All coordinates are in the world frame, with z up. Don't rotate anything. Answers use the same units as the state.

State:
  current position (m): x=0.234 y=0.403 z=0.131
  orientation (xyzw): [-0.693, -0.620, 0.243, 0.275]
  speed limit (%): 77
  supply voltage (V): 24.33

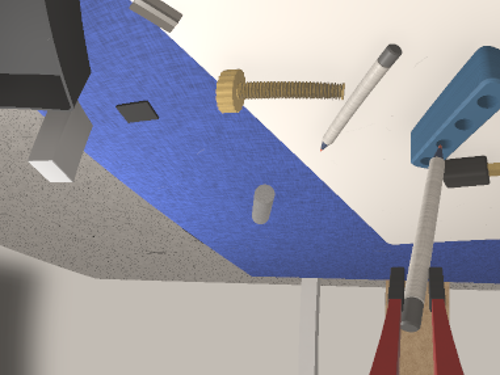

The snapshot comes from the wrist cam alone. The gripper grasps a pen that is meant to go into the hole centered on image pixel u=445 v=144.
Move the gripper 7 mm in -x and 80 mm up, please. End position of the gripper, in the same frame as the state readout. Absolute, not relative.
x=0.227 y=0.403 z=0.211
